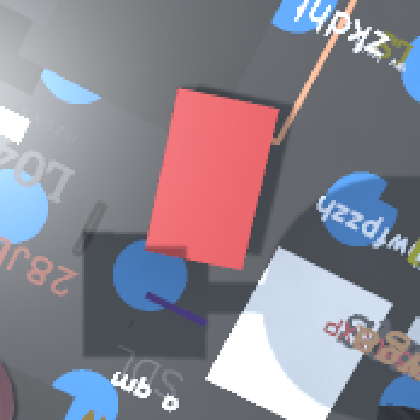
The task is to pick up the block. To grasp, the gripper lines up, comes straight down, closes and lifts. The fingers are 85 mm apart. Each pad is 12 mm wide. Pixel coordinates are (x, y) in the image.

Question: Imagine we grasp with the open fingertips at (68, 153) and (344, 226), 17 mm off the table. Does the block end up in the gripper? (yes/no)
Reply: yes
